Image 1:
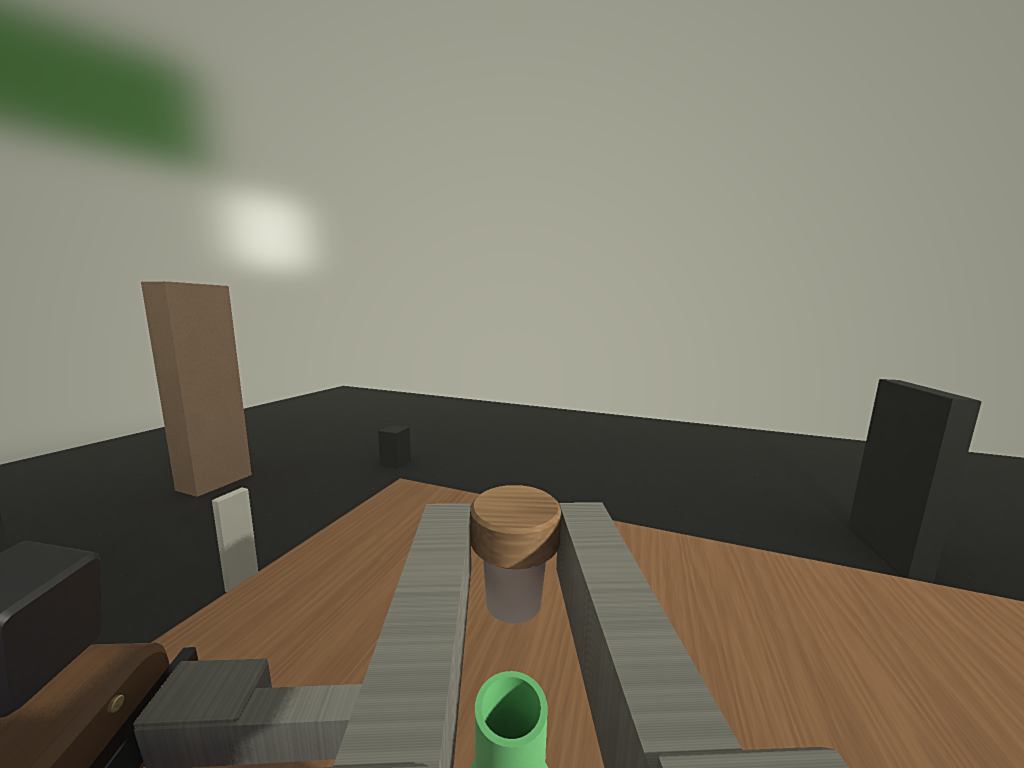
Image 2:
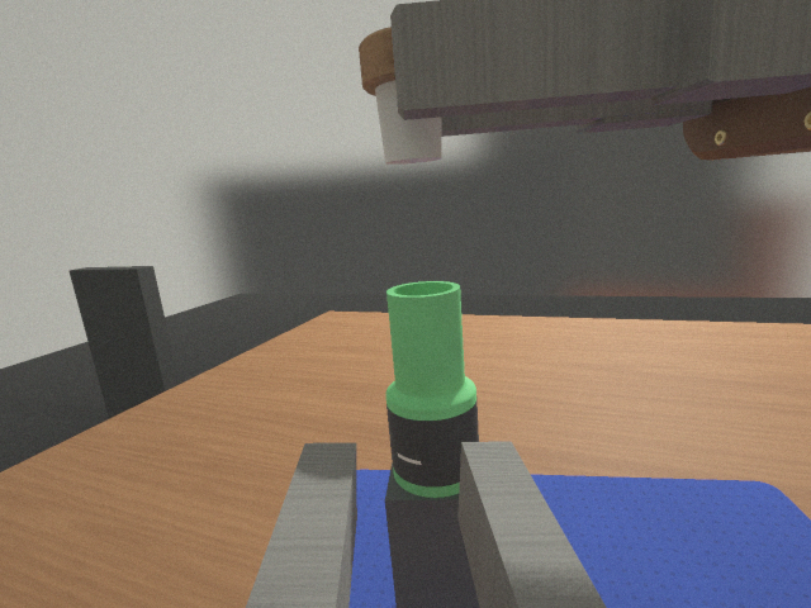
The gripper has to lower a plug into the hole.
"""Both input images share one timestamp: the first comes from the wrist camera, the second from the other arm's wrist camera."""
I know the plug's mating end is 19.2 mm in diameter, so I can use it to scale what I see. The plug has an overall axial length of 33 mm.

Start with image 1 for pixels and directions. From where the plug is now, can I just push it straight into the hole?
Yes. It's lined up and straight, so guide it straight in.
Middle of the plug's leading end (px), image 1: (513, 600)
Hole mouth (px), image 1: (511, 705)
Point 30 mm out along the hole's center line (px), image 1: (513, 628)
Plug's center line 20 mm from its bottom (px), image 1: (514, 543)
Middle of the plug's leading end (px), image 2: (413, 161)
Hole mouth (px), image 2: (423, 288)
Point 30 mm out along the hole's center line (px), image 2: (416, 194)
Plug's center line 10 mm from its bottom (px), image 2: (411, 126)
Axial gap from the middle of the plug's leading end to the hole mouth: 40.0 mm
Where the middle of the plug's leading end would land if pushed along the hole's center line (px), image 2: (423, 288)
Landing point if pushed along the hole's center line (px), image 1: (511, 705)
